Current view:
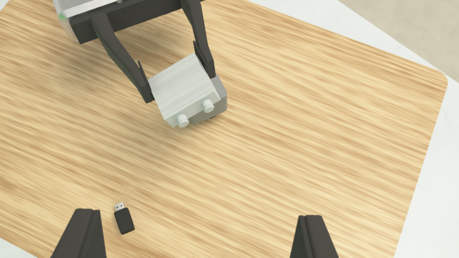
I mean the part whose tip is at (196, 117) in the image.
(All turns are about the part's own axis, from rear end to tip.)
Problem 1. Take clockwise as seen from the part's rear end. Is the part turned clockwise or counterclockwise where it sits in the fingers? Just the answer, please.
Clockwise

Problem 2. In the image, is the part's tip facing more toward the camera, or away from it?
Toward

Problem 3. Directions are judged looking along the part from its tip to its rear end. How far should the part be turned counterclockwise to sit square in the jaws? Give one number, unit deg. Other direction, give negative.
-16
